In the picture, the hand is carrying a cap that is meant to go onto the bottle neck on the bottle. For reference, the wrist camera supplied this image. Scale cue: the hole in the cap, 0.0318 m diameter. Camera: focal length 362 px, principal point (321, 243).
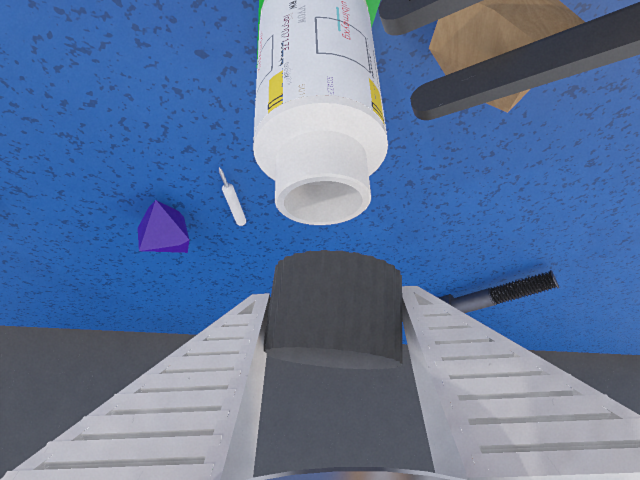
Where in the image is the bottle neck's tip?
(323, 203)
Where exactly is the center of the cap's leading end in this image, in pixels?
(337, 275)
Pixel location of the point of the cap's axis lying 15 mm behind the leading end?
(334, 327)
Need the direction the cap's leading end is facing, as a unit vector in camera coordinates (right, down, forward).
[0.09, -0.90, 0.42]
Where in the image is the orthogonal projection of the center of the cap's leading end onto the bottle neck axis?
(326, 275)
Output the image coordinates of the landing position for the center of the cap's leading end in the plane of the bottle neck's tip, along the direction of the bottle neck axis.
(333, 204)
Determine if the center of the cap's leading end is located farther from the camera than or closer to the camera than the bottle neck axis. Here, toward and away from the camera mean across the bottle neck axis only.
farther
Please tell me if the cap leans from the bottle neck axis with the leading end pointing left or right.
right
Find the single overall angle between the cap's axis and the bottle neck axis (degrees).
7
